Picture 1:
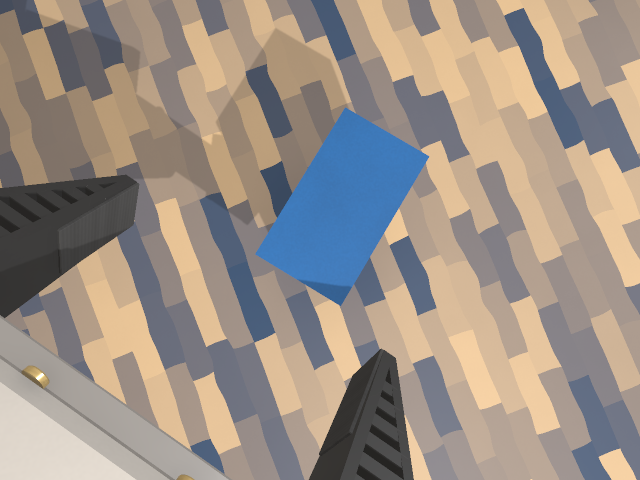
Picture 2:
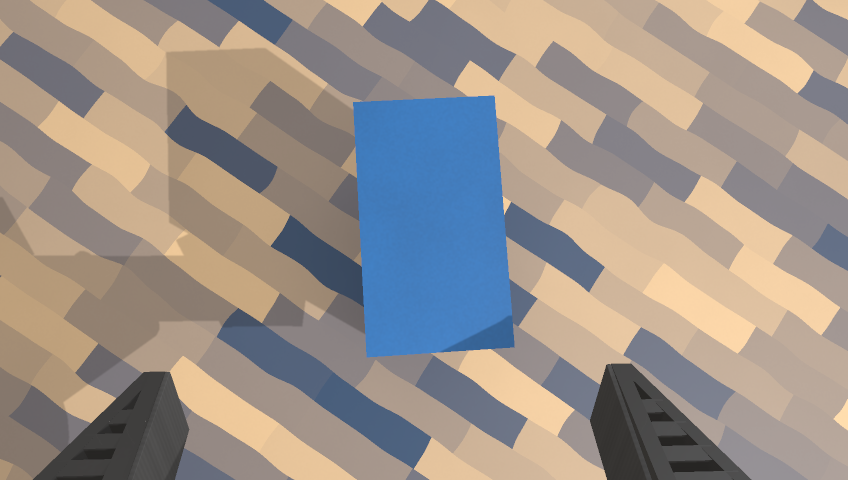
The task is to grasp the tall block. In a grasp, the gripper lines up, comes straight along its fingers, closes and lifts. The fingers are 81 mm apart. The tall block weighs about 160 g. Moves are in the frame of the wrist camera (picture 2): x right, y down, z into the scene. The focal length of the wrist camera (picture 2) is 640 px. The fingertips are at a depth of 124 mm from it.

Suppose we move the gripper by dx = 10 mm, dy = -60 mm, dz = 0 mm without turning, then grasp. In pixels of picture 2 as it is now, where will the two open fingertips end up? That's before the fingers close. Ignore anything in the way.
(231, 85) and (647, 87)

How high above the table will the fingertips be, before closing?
116 mm

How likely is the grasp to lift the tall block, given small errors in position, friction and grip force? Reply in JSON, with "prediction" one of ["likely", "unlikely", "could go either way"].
{"prediction": "unlikely"}

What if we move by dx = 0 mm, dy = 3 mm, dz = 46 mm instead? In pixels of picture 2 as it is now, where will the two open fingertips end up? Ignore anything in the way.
(245, 369) and (550, 364)

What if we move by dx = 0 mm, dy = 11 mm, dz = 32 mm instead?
(230, 414) and (562, 407)

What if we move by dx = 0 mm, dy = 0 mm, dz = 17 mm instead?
(209, 381) and (577, 375)

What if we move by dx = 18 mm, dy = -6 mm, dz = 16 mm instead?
(291, 356) and (658, 350)

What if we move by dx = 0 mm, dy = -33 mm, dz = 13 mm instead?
(204, 228) and (581, 225)

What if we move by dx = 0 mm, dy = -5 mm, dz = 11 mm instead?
(200, 364) and (583, 357)
